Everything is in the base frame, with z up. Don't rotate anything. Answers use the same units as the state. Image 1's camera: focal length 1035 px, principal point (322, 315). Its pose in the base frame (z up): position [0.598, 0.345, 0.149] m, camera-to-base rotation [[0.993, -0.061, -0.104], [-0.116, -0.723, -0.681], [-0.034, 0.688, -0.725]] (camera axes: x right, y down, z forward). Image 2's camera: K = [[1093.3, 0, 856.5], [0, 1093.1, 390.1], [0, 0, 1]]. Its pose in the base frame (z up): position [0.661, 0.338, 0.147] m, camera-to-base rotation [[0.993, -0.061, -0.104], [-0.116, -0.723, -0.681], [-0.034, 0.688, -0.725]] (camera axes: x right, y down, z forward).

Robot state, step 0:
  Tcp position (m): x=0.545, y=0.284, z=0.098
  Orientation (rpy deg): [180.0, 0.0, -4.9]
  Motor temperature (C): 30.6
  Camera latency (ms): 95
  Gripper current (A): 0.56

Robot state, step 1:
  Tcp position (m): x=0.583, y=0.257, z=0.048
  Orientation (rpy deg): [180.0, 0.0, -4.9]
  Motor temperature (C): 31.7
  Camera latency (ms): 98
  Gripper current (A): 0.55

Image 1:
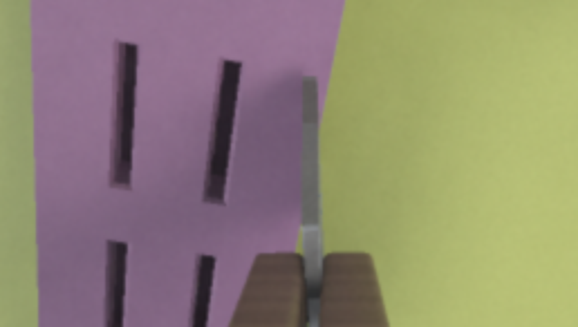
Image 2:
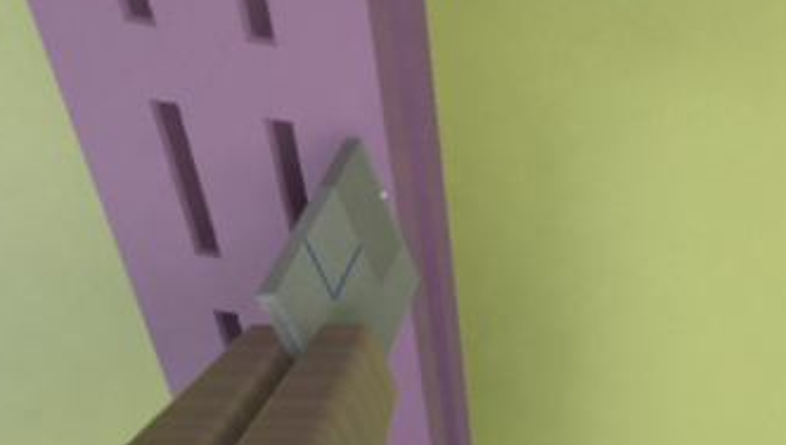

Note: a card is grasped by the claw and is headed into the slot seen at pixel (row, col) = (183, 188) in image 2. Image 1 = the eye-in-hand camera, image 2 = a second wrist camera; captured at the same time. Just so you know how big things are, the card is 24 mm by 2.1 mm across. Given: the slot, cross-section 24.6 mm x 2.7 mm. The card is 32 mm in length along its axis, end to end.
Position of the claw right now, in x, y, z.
x=0.583, y=0.257, z=0.048

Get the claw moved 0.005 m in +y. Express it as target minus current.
x=0.000, y=0.005, z=0.000

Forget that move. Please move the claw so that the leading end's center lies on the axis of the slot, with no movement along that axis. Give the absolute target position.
x=0.556, y=0.263, z=0.048
